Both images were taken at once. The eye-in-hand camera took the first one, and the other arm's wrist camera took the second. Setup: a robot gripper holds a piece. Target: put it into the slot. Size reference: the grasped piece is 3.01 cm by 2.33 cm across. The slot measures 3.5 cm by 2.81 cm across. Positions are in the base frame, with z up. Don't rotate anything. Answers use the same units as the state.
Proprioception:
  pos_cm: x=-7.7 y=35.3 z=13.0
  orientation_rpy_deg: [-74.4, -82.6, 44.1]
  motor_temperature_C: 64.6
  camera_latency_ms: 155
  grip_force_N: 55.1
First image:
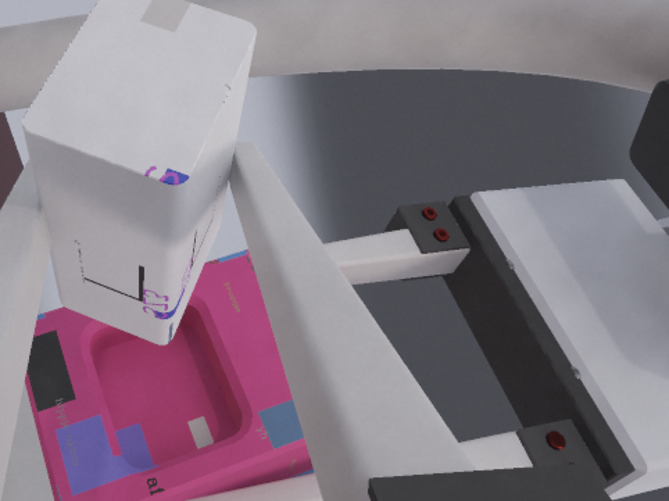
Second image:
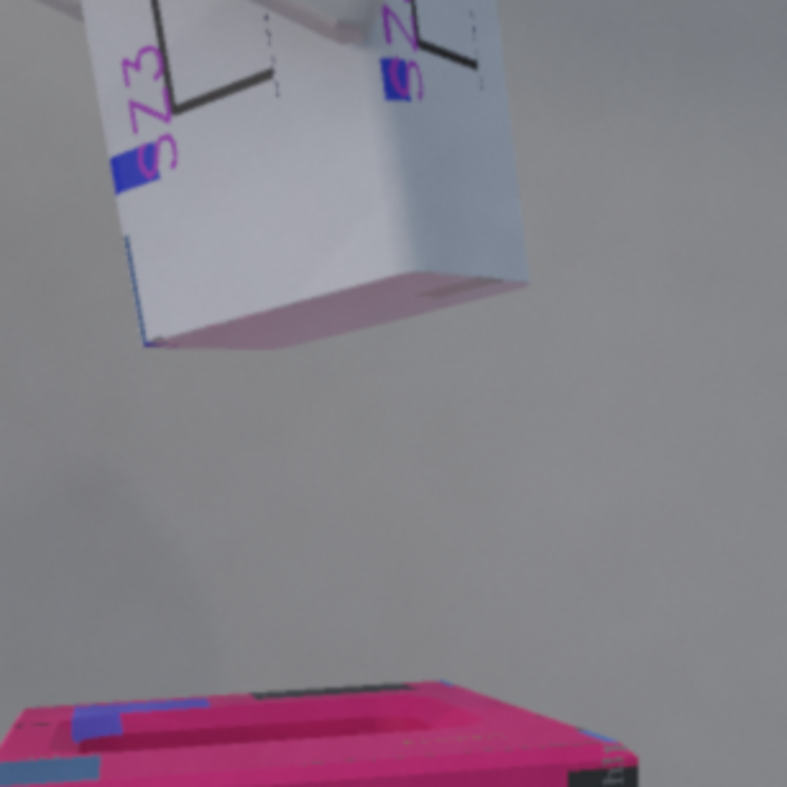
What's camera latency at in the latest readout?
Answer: 155 ms
